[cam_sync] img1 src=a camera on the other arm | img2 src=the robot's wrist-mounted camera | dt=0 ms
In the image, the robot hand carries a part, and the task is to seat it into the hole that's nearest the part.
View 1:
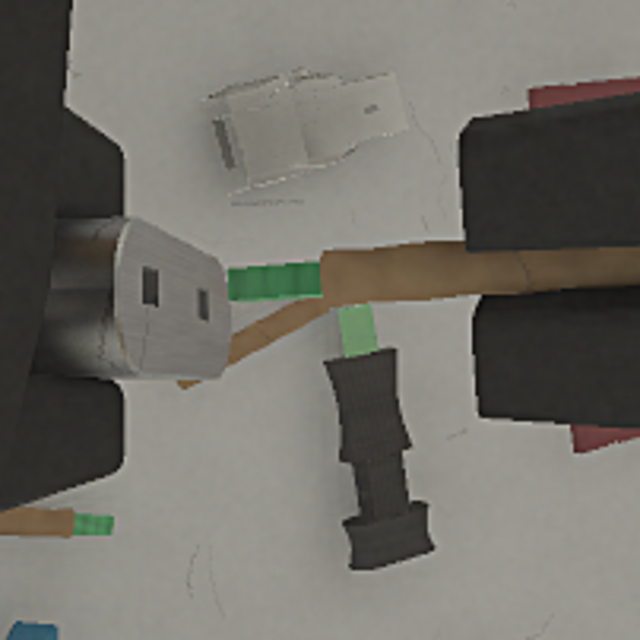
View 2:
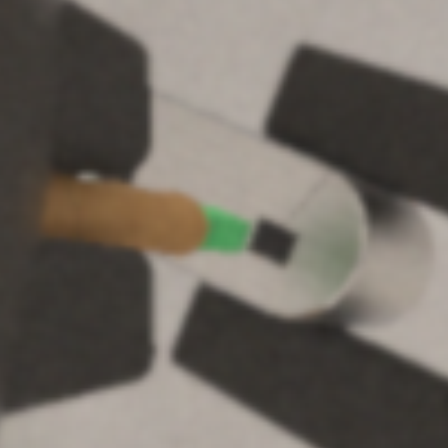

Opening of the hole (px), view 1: (150,286)
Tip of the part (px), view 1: (233,286)
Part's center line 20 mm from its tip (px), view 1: (459,268)
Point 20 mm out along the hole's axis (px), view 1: (372,283)
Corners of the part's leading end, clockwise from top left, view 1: (226,268), (238,272), (240,303), (228,300)
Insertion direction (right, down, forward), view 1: [-0.99, 0.00, 0.14]
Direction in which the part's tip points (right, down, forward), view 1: [-0.98, 0.06, 0.17]
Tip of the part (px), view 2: (228,230)
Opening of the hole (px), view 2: (271,242)
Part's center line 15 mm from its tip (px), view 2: (128,218)
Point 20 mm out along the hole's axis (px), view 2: (148,211)
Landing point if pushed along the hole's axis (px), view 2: (271,240)
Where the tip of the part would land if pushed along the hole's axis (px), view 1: (150,287)
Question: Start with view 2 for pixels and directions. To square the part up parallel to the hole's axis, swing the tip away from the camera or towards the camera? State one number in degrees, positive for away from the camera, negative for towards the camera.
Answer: -1.0
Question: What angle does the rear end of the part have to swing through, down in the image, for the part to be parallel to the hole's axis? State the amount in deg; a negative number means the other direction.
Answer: -3.6
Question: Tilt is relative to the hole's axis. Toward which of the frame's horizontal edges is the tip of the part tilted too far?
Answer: Toward the top edge
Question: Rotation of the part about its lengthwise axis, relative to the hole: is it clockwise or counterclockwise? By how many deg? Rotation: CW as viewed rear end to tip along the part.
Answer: 1.6 degrees counterclockwise
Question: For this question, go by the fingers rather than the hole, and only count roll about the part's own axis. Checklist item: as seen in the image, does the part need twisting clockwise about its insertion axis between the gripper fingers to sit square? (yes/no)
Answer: No
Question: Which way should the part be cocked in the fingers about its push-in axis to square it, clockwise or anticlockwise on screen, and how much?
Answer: anticlockwise, 22.7°
